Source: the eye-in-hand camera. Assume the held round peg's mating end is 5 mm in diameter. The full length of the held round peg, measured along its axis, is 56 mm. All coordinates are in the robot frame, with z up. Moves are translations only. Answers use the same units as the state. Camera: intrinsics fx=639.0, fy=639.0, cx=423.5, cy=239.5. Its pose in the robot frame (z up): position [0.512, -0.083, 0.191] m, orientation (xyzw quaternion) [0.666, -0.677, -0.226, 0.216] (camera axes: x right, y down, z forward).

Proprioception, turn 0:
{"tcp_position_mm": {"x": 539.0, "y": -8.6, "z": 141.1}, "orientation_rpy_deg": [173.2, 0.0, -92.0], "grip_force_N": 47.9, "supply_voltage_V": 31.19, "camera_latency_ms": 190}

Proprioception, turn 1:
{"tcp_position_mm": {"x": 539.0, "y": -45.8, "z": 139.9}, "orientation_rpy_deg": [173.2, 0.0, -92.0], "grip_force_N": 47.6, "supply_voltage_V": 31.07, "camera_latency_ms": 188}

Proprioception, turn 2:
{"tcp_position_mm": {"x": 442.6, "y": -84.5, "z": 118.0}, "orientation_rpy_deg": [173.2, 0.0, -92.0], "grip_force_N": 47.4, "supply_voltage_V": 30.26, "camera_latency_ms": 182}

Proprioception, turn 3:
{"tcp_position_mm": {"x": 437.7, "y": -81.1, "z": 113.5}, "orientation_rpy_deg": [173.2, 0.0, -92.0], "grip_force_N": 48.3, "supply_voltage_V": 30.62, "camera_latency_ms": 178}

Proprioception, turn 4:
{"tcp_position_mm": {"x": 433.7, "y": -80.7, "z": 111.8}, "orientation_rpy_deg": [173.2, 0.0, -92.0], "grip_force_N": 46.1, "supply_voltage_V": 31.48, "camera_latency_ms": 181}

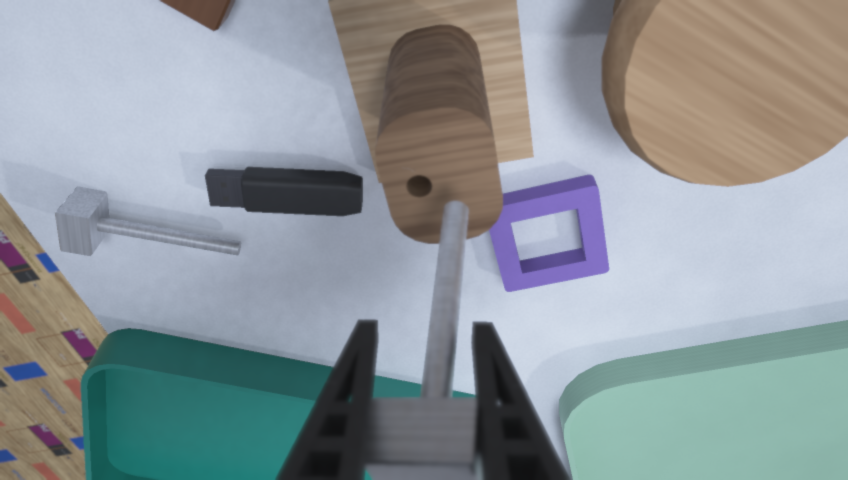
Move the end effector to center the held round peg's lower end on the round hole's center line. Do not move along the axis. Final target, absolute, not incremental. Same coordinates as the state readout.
{"x": 430.3, "y": -72.9, "z": 111.8}
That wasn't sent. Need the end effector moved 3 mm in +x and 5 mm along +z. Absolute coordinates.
{"x": 436.7, "y": -80.7, "z": 116.8}
